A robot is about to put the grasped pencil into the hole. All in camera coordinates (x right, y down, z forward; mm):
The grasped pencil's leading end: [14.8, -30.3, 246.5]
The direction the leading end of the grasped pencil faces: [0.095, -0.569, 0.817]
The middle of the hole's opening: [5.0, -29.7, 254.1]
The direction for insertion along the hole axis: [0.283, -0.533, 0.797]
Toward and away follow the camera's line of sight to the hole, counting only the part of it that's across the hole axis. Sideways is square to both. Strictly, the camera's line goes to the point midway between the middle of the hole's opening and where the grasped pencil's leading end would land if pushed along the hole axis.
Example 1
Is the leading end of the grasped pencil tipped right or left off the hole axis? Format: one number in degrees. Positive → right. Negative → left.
-10
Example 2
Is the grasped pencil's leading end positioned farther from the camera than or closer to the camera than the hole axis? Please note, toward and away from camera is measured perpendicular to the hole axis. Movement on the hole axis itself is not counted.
Closer
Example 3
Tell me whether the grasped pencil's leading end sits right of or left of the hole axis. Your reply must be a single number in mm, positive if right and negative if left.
7.9
